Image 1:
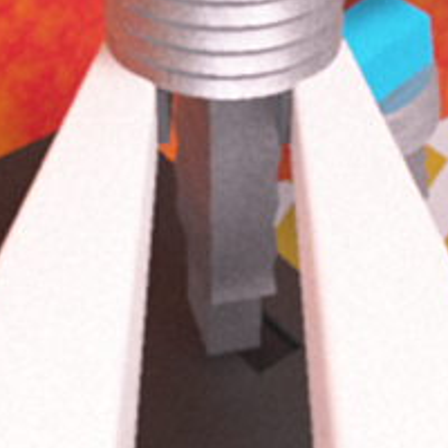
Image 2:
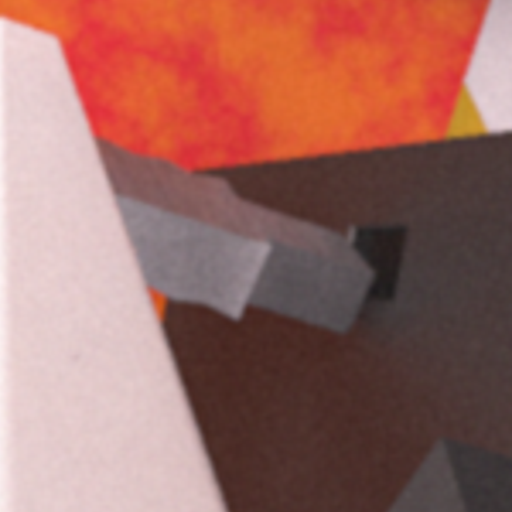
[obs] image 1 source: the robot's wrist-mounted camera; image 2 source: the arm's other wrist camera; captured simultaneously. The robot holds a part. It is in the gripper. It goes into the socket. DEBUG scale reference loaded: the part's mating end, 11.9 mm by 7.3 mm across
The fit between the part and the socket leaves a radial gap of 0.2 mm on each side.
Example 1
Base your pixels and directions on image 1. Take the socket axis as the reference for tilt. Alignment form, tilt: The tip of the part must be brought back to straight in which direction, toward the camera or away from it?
The tip must be brought back 5° away from the camera.

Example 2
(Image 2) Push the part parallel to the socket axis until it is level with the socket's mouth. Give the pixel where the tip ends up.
(353, 285)

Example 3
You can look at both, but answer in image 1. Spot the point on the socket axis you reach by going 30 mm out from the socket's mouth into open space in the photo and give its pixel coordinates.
(245, 175)

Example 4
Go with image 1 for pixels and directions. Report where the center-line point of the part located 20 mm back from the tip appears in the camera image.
(223, 214)

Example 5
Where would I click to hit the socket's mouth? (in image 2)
(371, 262)

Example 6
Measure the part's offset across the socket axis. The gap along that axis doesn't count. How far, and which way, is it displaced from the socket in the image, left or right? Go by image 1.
4.0 mm left

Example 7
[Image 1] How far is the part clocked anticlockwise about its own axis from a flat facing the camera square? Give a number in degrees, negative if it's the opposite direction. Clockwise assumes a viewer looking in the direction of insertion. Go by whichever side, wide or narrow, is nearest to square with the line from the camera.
14

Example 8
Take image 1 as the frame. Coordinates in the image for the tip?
(223, 323)

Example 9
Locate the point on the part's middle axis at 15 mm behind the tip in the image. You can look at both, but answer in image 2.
(224, 243)

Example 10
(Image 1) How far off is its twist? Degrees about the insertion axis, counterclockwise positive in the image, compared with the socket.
-23

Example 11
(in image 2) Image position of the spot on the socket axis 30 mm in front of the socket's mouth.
(116, 202)

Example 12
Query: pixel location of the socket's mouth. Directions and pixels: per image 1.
(252, 332)

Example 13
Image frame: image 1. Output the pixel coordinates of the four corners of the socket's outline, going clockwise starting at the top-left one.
(204, 320), (246, 295), (301, 344), (257, 372)

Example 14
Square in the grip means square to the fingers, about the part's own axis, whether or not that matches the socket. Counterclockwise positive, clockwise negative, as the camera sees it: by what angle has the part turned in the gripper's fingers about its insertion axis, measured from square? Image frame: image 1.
14°

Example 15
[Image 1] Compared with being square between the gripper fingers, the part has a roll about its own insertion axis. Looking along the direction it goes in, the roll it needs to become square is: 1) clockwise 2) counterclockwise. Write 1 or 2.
1

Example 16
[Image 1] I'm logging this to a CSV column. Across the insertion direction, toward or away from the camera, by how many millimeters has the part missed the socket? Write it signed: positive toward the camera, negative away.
-1.2

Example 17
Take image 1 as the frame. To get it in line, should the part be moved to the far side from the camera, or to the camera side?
To the camera side, 1.2 mm.

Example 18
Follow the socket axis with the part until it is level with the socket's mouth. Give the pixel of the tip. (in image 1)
(223, 327)

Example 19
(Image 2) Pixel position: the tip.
(346, 283)

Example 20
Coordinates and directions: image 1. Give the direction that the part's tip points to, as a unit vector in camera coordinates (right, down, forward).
[0.00, 0.90, 0.44]

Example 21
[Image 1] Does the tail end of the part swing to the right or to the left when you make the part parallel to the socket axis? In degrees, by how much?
left, 3°
